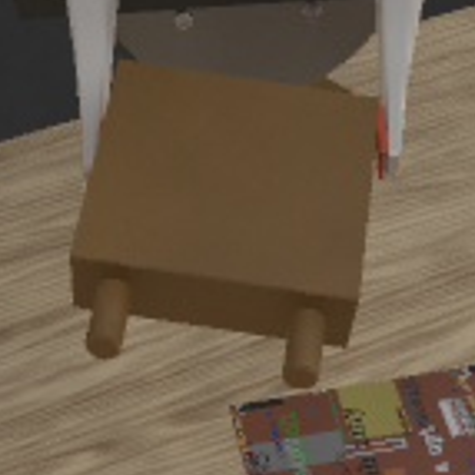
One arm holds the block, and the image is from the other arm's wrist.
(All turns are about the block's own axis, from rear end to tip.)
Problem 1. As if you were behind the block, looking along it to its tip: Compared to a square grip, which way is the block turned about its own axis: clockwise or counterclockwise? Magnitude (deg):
9° counterclockwise
